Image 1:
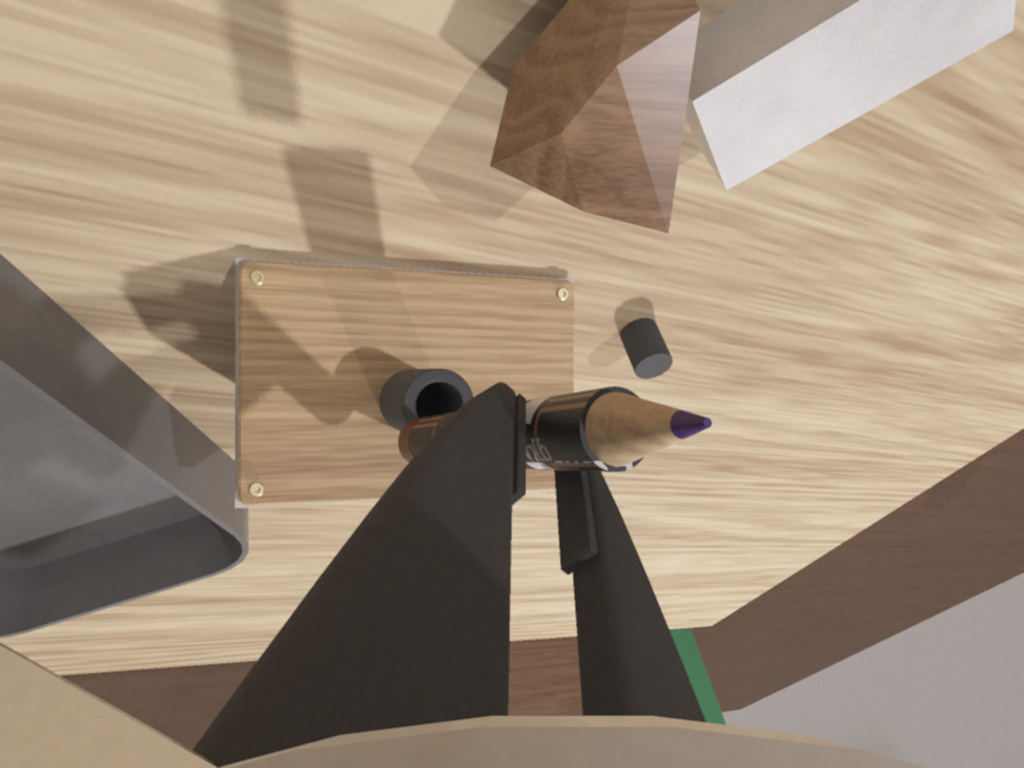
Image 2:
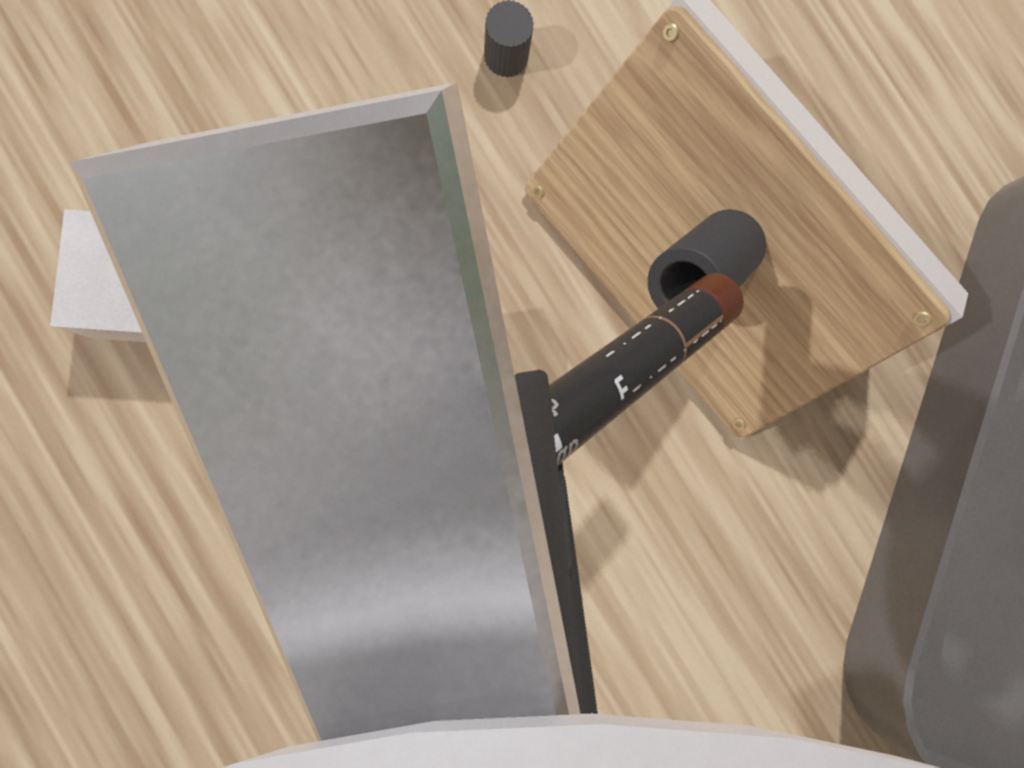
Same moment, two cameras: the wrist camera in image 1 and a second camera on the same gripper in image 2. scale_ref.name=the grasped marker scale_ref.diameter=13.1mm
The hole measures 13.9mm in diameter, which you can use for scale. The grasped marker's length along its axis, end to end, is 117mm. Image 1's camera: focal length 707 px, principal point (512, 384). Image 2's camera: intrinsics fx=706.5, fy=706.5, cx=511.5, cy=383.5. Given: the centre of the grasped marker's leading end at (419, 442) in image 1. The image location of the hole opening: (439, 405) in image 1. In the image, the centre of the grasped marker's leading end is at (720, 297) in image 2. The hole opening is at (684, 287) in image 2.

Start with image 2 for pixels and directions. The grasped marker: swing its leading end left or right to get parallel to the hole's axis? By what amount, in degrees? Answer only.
Left, 7°

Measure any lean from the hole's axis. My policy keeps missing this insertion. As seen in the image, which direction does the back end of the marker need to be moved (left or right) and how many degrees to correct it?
Right, 7 degrees
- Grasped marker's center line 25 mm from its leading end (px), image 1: (451, 439)
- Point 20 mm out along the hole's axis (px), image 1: (459, 408)
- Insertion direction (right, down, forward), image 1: [-0.35, -0.01, 0.93]
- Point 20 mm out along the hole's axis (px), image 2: (653, 315)
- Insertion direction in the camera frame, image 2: [0.55, -0.44, 0.71]
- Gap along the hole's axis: 7 mm
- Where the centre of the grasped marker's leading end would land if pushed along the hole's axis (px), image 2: (730, 287)
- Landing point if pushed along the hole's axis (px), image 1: (413, 439)

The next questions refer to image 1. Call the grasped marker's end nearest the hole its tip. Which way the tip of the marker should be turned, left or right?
It should be turned to the right.

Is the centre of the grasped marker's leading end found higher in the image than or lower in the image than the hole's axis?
Lower

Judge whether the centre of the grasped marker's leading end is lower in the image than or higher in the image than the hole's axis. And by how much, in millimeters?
Lower, 10 mm
